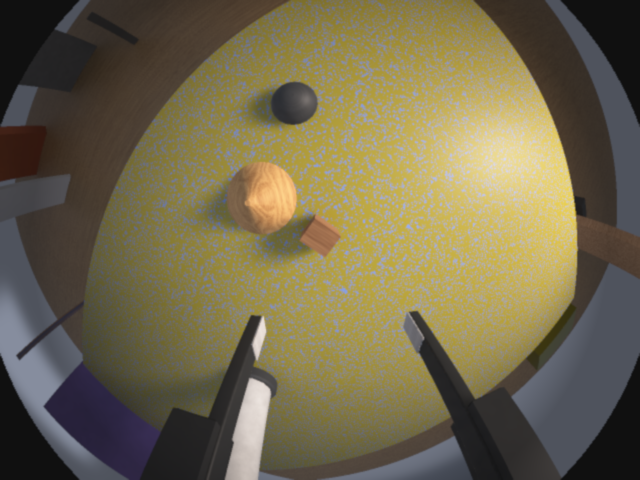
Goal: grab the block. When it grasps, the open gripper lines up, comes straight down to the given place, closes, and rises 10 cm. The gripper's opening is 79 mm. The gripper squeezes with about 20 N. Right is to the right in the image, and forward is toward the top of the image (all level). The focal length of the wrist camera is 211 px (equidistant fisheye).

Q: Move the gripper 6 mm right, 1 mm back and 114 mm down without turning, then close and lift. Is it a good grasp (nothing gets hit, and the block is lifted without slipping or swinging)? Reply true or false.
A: false

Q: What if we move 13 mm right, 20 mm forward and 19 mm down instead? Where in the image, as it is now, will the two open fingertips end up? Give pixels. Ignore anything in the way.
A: [289, 277] and [418, 273]

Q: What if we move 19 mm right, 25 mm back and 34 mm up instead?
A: [297, 401] and [443, 383]
